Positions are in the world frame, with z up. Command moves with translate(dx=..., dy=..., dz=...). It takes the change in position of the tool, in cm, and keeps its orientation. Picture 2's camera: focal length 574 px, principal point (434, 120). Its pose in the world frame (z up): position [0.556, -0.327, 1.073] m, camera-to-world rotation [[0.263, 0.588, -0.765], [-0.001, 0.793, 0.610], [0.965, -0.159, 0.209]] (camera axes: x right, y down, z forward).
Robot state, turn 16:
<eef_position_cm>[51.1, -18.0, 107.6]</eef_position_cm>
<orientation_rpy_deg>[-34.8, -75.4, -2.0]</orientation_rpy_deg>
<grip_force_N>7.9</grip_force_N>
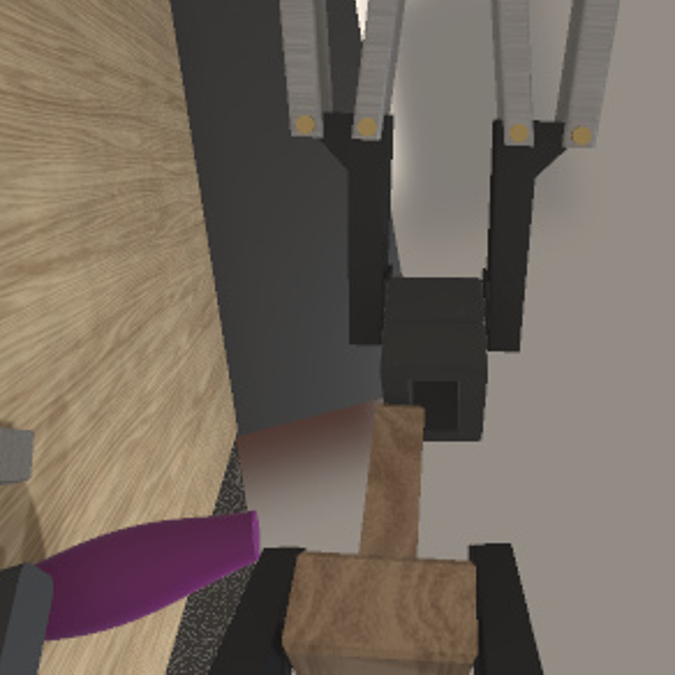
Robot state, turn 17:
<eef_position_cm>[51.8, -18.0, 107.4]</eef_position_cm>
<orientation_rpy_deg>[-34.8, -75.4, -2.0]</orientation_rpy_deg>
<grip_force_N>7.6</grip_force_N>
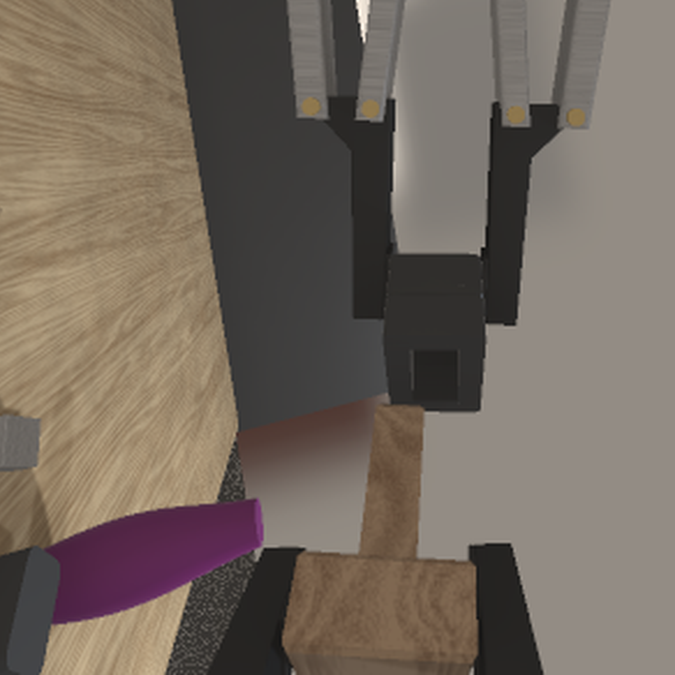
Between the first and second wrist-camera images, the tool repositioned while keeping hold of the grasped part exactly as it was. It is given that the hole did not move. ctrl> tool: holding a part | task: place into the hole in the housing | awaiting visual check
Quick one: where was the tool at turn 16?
[51.1, -18.0, 107.6]
